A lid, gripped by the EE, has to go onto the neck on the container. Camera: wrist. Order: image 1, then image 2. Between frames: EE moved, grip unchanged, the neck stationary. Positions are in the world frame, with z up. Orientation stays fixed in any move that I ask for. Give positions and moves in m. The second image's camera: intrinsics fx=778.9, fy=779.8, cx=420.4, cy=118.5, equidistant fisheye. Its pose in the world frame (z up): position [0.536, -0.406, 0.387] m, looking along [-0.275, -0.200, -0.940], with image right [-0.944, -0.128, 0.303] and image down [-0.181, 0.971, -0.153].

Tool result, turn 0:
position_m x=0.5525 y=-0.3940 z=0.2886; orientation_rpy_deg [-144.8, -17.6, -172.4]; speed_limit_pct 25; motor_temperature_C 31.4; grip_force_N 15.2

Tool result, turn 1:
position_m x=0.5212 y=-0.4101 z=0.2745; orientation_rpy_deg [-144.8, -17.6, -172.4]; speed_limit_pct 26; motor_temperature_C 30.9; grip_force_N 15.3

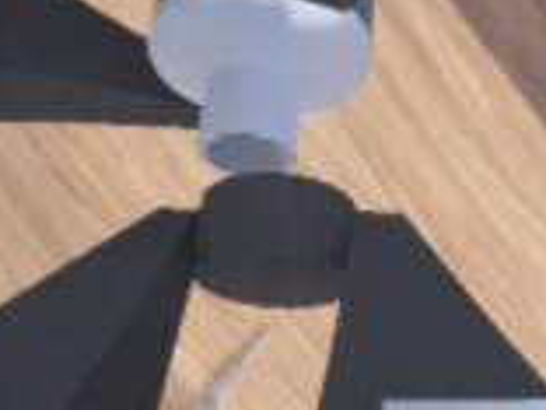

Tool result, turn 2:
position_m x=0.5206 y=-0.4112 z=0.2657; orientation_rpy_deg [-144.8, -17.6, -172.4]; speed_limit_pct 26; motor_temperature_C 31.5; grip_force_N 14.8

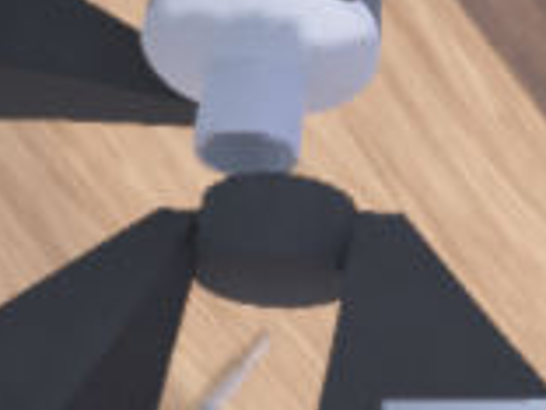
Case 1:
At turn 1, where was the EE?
x=0.5212 y=-0.4101 z=0.2745
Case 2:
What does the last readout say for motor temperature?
31.5 C
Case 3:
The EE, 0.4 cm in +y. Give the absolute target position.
x=0.5206 y=-0.4072 z=0.2657
